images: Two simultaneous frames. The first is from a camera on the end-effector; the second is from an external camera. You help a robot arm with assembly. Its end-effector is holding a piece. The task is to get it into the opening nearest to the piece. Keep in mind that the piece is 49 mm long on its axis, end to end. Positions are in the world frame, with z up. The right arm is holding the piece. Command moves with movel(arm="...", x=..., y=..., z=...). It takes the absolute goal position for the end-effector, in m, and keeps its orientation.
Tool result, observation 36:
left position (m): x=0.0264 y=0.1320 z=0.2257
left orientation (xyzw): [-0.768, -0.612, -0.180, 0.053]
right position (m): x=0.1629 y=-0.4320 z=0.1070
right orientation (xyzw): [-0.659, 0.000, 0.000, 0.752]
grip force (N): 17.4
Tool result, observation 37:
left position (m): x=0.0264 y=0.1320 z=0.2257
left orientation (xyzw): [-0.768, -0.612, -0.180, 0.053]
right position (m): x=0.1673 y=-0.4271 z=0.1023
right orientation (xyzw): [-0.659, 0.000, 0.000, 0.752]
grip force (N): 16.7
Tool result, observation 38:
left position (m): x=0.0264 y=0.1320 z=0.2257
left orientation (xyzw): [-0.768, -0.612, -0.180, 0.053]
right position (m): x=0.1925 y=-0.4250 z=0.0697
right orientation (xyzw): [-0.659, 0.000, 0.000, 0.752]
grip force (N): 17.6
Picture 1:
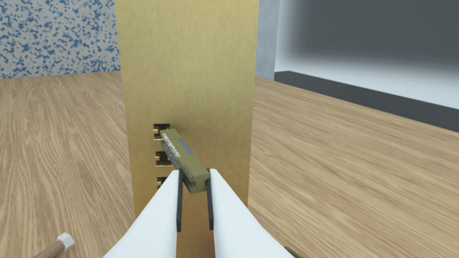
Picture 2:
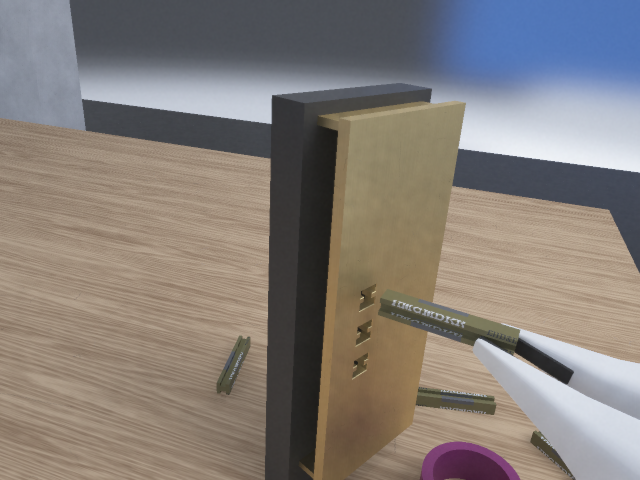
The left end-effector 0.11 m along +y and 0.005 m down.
movel(arm="left", x=0.0264, y=0.2420, z=0.2207)

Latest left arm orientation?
[-0.768, -0.612, -0.180, 0.053]

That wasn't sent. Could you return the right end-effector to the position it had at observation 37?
movel(arm="right", x=0.1673, y=-0.4271, z=0.1023)
